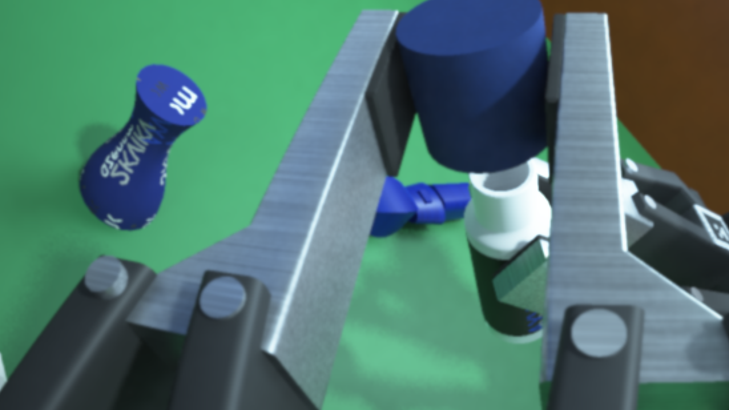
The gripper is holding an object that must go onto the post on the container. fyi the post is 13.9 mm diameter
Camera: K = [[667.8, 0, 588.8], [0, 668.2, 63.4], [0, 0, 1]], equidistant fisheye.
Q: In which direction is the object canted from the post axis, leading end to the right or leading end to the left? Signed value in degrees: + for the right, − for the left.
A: 4
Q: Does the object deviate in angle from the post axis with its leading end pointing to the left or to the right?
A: Right
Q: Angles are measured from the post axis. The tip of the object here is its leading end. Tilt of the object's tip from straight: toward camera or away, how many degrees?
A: Toward, 8°
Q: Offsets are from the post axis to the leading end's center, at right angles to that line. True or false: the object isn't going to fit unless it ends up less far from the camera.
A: False
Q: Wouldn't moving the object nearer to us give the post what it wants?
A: No
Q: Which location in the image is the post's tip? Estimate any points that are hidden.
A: (502, 170)
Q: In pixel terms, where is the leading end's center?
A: (491, 131)
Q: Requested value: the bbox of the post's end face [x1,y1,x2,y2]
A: [468, 147, 535, 196]
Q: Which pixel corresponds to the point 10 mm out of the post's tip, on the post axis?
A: (498, 136)
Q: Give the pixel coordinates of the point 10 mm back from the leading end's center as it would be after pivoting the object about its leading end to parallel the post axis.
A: (485, 80)
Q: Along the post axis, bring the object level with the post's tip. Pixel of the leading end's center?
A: (506, 251)
